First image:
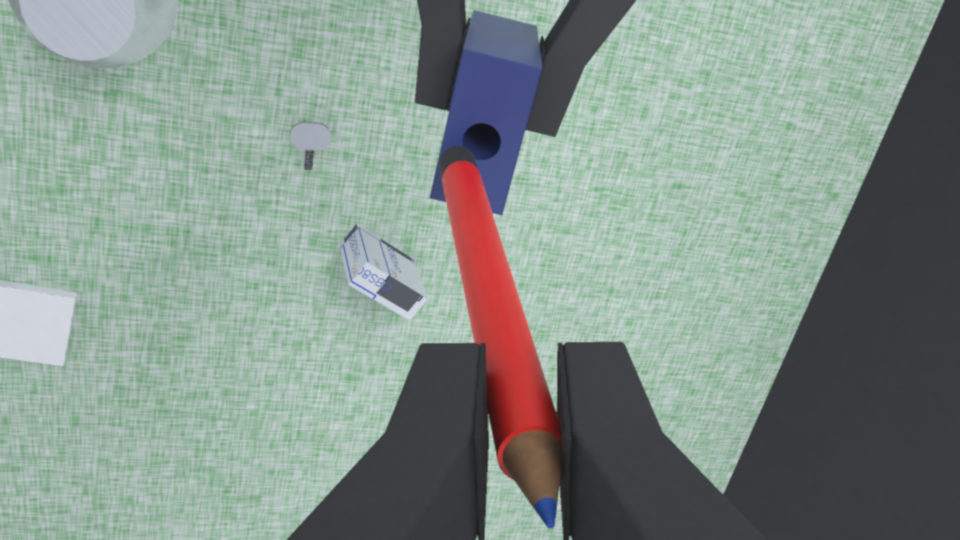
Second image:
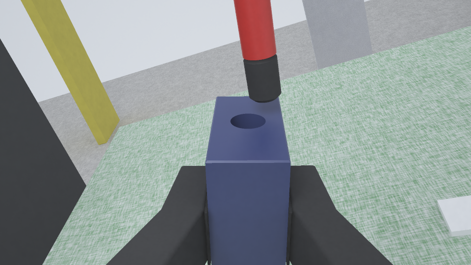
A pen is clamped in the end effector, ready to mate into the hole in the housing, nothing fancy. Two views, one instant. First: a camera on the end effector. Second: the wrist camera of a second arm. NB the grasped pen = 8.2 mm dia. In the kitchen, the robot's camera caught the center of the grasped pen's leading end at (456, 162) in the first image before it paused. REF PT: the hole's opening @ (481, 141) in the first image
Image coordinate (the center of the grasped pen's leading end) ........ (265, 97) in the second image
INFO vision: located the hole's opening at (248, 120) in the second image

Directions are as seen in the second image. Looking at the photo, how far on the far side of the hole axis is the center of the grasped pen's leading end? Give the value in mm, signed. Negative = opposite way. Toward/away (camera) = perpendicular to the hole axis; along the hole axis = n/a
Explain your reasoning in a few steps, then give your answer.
The second image: leading end at (265, 97), hole at (248, 120)
The first image: leading end at (456, 162), hole at (481, 141)
Let g be the gap along the axis, d the offset away from the second image's camera, and s the offset to the right in the second image
s ≈ 4.4 mm
In the second image it looks 5.9 mm out along the axis: 0.9 g + 0.43 d - 0.01 s = 5.9
In the first image it looks 5.1 mm out along the axis: 0.31 g + 0.94 d - 0.14 s = 5.1
Solving: g = 4.4 mm, d = 4.6 mm
Answer: 4.6

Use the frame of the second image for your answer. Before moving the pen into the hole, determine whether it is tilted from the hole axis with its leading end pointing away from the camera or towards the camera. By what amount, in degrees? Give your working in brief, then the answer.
Leading end at (265, 97)
20 mm back along its center line: (254, 18)
If it were straight, that would be at (266, 17)
The difference has a component of 0.7 px towards the camera
At about 0.91 px/mm, that's 0.7 / 0.91 = 0.8 mm
Its tail end leans asin(0.8 / 20) = 2° that way, so its leading end points away from the camera
Answer: away, 2°

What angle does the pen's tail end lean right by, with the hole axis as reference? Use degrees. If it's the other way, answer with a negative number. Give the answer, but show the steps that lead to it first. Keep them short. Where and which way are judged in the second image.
Leading end at (265, 97)
20 mm back along its center line: (254, 18)
If it were straight, that would be at (266, 17)
The difference has a component of 12.3 px left
At about 4.35 px/mm, that's 12.3 / 4.35 = 2.8 mm
Its tail end leans asin(2.8 / 20) = 8° that way, so its leading end points right
Answer: -8

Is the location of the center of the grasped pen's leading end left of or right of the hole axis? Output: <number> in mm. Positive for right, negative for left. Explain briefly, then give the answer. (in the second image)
Leading end at (265, 97), hole at (248, 120)
Gap along the axis ≈ 4.4 mm
Pushed straight in, it lands at (265, 113)
Its miss has a component of 17.3 px right
Scale that way ≈ 3.95 px/mm
Offset = 17.3 / 3.95 = 4.4 mm
Answer: 4.4
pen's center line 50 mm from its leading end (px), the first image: (481, 257)
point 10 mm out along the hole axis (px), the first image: (479, 156)
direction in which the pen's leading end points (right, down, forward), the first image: [-0.11, -0.44, 0.89]
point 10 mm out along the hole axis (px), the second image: (247, 82)
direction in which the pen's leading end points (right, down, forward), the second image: [0.16, 0.86, 0.48]
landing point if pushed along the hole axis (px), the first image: (458, 155)
